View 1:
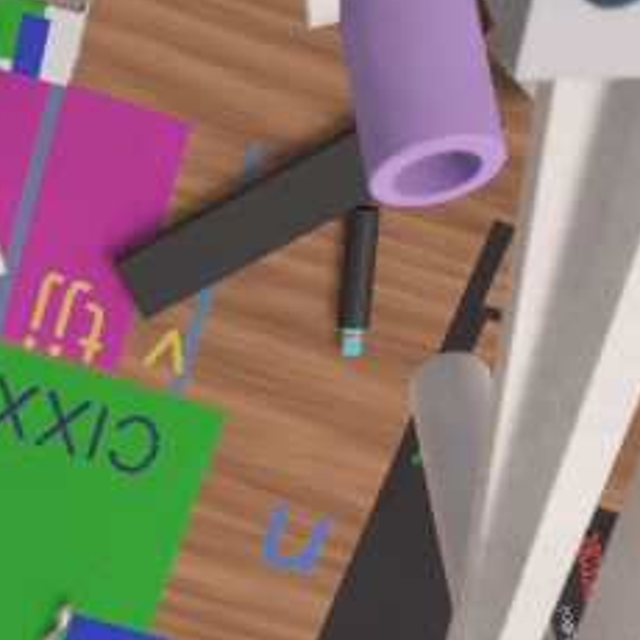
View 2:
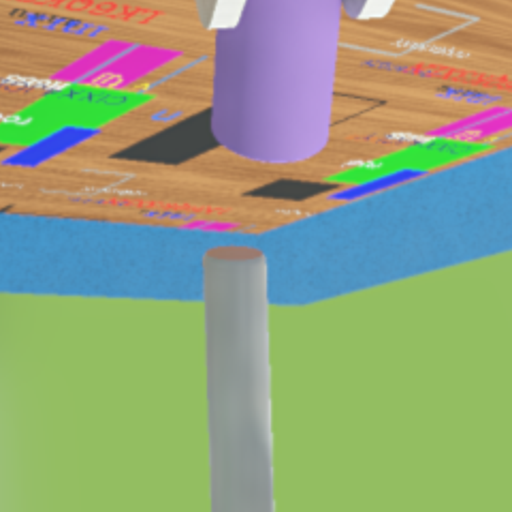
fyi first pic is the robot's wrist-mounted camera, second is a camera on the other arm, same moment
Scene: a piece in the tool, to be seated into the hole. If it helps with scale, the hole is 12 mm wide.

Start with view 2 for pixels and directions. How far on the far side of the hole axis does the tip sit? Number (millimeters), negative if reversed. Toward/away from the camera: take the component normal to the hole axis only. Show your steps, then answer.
View 2: tip at (234, 252), hole at (268, 131)
View 1: tip at (448, 377), hole at (437, 174)
Let g be the gap along the axis, d the offset away from view 2's camera, and s the offset to the right in view 2
s ≈ -4.3 mm
In view 2 it looks 21.2 mm out along the axis: 0.85 g - 0.53 d - 0.01 s = 21.2
In view 1 it looks 25.7 mm out along the axis: 0.9 g + 0.42 d - 0.08 s = 25.7
Solving: g = 26.8 mm, d = 3.0 mm
=> 3.0
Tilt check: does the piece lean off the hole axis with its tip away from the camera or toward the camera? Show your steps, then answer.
Tip at (234, 252)
30 mm back along its center line: (239, 426)
If it were straight, that would be at (225, 385)
The difference has a component of 49.1 px toward the camera
At about 4.18 px/mm, that's 49.1 / 4.18 = 11.7 mm
Its back end leans asin(11.7 / 30) = 23° that way, so its tip points away from the camera
=> Away
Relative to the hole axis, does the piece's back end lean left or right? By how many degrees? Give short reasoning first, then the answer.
Tip at (234, 252)
30 mm back along its center line: (239, 426)
If it were straight, that would be at (225, 385)
The difference has a component of 17.2 px right
At about 5.76 px/mm, that's 17.2 / 5.76 = 3.0 mm
Its back end leans asin(3.0 / 30) = 6° that way, so its tip points left
=> 6 deg right
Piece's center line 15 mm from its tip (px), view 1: (467, 463)
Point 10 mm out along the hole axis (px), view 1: (451, 243)
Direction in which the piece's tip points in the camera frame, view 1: [-0.04, -0.83, 0.55]
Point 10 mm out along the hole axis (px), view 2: (264, 183)
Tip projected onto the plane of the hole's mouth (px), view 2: (242, 119)
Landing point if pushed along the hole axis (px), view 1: (412, 192)
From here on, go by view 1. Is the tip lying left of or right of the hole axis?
Left
